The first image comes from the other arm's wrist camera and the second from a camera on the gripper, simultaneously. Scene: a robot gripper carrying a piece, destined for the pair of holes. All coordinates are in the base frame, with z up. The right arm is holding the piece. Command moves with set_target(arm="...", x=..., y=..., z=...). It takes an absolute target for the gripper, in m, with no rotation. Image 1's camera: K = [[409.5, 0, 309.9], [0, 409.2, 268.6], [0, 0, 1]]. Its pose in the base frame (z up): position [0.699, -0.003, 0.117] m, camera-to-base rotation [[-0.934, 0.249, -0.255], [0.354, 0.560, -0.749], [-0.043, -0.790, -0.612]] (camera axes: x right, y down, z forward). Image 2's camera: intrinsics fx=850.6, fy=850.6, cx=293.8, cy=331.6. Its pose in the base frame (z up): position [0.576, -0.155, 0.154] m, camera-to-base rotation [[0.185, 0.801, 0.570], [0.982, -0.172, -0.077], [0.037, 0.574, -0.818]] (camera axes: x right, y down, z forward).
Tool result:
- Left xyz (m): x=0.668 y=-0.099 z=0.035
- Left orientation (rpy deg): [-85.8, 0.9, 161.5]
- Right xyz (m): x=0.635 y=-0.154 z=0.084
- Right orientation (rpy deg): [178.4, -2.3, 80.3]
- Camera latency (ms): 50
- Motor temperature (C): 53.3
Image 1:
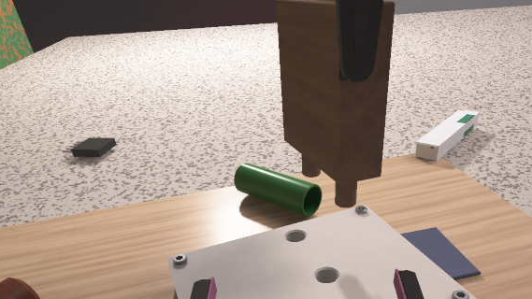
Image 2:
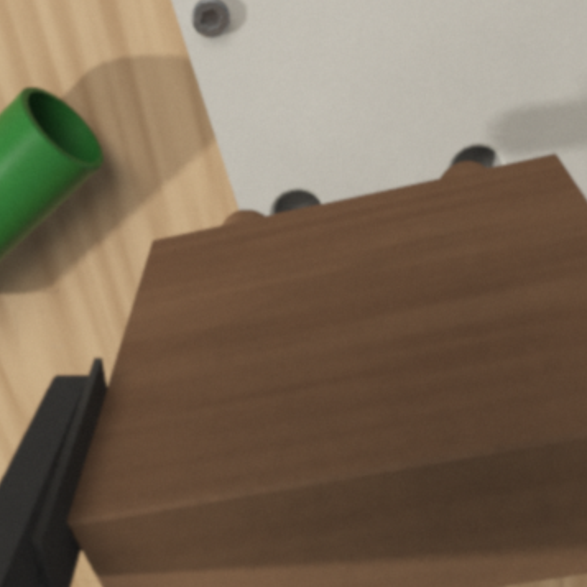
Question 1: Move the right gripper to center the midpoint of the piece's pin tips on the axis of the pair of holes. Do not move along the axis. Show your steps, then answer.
Now at x=0.635 y=-0.154 z=0.084
Move by x=0.012 y=0.007 z=0.000
x: 0.635 + 0.012 = 0.647
y: -0.154 + 0.007 = -0.147
z: 0.084 + 0.000 = 0.084
=> set_target(arm="right", x=0.647, y=-0.147, z=0.084)
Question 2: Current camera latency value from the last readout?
50 ms
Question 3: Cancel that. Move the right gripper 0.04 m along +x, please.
set_target(arm="right", x=0.675, y=-0.154, z=0.084)
